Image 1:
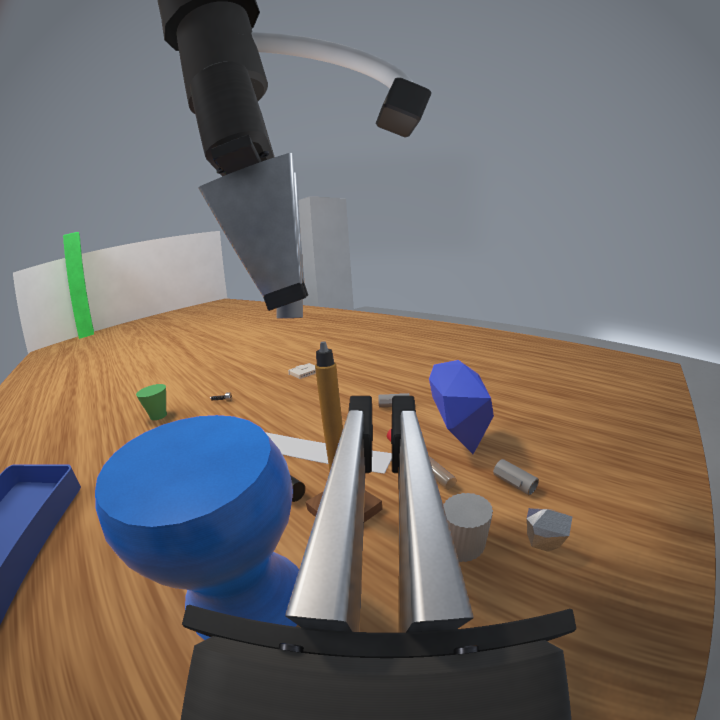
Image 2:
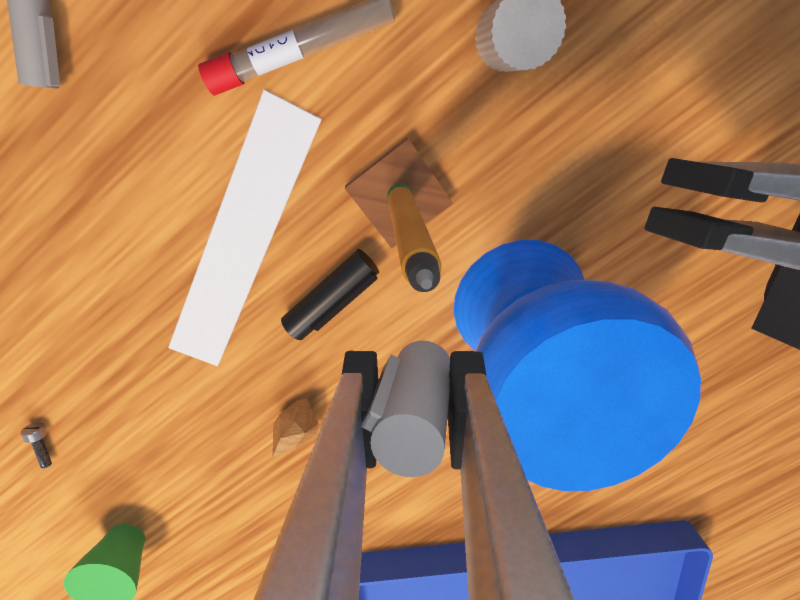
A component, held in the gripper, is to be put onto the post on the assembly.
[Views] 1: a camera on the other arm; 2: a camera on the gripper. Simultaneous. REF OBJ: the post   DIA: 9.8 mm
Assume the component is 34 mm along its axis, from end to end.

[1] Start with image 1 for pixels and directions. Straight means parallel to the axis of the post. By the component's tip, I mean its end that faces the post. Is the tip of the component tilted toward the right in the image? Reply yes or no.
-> no
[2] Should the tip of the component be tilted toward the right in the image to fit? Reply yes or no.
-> yes
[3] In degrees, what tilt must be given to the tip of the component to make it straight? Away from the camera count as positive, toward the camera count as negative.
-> +11°
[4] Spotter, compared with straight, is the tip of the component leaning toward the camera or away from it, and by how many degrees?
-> Toward the camera, 11°
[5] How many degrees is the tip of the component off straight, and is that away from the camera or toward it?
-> 11°, toward the camera
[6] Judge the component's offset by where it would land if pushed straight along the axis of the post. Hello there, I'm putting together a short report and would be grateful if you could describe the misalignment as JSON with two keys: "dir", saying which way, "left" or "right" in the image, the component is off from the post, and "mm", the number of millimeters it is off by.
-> {"dir": "left", "mm": 16.1}
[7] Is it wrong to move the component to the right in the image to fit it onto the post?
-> No
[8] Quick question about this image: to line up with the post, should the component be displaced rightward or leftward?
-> It should be displaced rightward.
